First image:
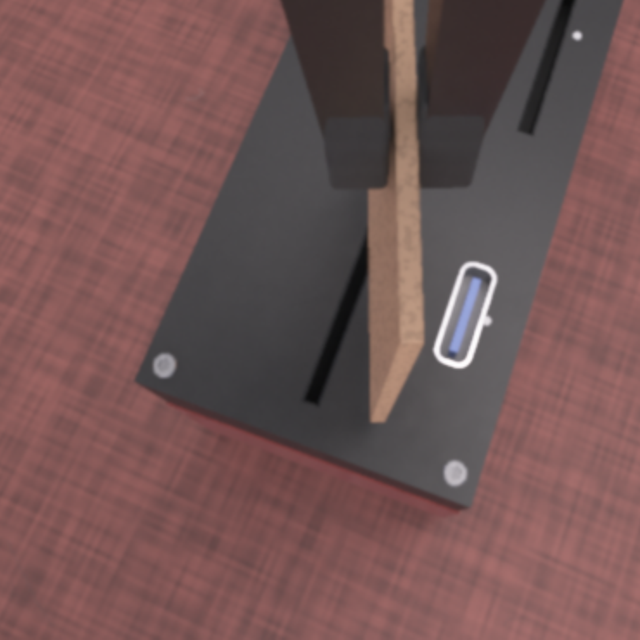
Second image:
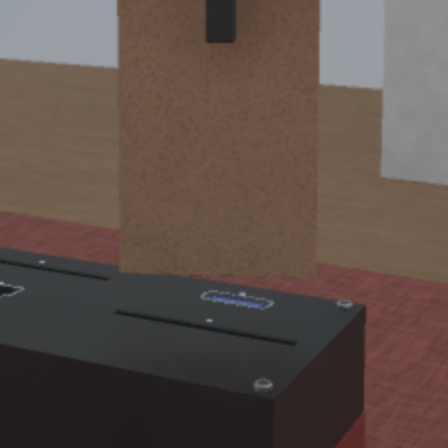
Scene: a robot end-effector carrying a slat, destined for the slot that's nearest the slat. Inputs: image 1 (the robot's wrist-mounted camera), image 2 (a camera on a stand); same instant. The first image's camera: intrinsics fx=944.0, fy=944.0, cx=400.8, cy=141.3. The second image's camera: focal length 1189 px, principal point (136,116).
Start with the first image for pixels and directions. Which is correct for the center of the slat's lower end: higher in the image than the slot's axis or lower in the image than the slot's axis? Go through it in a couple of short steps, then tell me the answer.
Bottom at (375,277), slot at (358,275)
Gap along the axis ≈ 15.8 mm
Pushed straight in, it lands at (375,294)
Its miss has a component of 18.0 px down in the image
Scale that way ≈ 4.15 px/mm
Offset = 18.0 / 4.15 = 4.3 mm
=> lower
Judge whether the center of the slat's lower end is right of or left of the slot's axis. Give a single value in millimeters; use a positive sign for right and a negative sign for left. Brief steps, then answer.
Bottom at (375,277), slot at (358,275)
Gap along the axis ≈ 15.8 mm
Pushed straight in, it lands at (375,294)
Its miss has a component of 17.9 px right
Scale that way ≈ 4.23 px/mm
Offset = 17.9 / 4.23 = 4.2 mm
=> 4.2
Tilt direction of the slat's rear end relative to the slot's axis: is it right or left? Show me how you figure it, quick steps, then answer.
Bottom at (375,277)
50 mm back along its center line: (388,205)
If it were straight, that would be at (374,204)
The difference has a component of 14.2 px right
At about 5.84 px/mm, that's 14.2 / 5.84 = 2.4 mm
Its rear end leans asin(2.4 / 50) = 3° that way, so its bottom points left
=> right
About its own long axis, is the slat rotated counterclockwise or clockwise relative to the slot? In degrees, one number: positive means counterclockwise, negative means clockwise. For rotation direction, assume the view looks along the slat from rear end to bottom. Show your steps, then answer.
Across its bottom, its midline runs from (369,277) to (382,277)
Matched to the slot, that would run from (369,275) to (381,279)
So it's rolled about 21° counterclockwise
=> 21
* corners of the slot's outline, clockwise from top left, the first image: (395,159), (407,163), (317,405), (303,400)
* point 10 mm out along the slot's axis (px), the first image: (357,264)
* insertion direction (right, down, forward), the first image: [-0.02, 0.38, 0.92]
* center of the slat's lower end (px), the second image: (217,274)
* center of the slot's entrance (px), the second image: (202,326)
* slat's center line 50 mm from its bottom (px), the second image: (217,117)
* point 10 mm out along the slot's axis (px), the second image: (202,296)
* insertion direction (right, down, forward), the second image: [0.02, 0.98, 0.20]
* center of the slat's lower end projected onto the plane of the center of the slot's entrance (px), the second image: (217,322)
